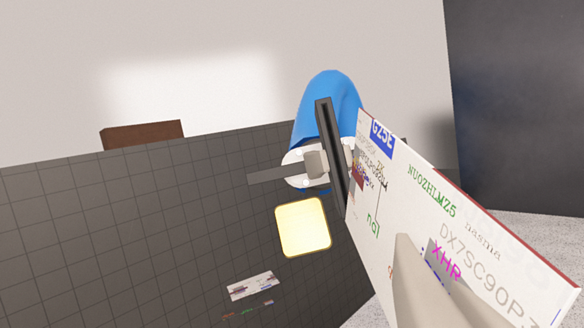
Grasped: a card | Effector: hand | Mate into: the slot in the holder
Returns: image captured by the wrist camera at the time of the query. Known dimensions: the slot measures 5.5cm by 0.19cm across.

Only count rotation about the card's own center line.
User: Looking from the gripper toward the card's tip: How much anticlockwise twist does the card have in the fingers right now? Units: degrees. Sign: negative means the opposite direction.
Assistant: -2
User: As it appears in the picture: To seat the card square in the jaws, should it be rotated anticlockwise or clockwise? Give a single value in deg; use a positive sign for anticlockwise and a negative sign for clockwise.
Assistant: 2
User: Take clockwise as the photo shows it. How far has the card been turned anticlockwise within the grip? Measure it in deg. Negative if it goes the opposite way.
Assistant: -2
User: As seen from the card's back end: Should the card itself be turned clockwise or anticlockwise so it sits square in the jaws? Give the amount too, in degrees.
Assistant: anticlockwise, 2°
